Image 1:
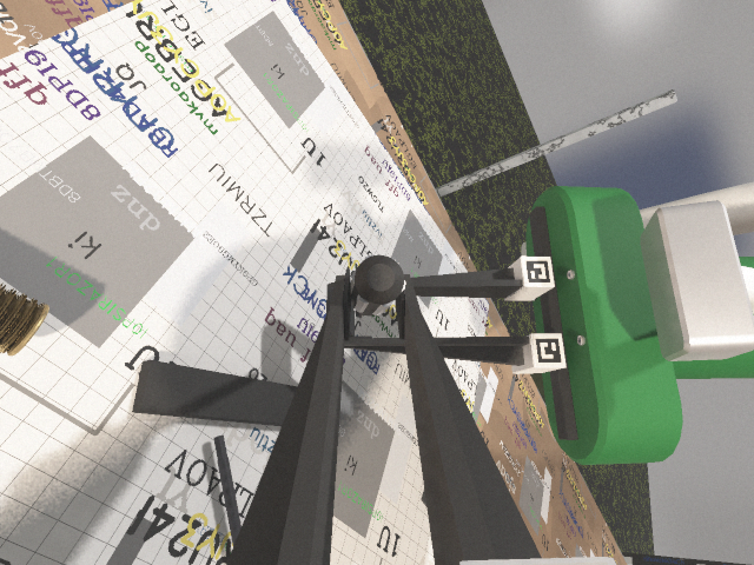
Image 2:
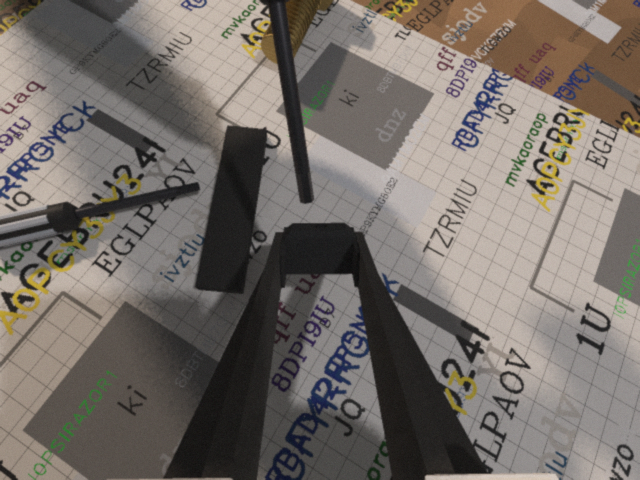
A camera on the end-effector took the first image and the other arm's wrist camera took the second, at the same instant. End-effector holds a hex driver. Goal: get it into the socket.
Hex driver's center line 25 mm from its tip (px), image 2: [295, 123]
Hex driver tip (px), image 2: [307, 201]
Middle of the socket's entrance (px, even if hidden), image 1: [338, 309]
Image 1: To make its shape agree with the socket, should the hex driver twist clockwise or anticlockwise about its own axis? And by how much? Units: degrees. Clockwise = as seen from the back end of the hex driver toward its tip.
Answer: Can't tell exactly from this view: somewhere between 28.0° clockwise and 1.0° anticlockwise. I'd look again from closer, or from another side.
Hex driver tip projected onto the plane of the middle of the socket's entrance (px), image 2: [307, 235]
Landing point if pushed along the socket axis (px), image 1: [360, 318]
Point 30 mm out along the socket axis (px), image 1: [333, 293]
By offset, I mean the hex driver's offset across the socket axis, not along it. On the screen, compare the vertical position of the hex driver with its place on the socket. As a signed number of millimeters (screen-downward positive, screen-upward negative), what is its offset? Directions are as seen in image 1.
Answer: +4.4 mm
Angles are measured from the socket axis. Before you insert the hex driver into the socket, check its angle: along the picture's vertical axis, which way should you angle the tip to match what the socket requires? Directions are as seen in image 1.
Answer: Down
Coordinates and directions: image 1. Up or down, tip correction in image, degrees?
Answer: Down 7.6°
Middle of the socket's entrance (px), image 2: [320, 225]
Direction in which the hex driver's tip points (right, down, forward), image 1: [-0.09, 0.16, 0.98]
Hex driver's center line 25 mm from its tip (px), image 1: [363, 307]
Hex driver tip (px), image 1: [359, 313]
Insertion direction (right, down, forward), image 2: [0.00, 0.94, 0.33]
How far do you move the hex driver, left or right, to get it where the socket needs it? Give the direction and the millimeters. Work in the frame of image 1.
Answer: 10.9 mm left
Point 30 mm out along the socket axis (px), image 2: [320, 141]
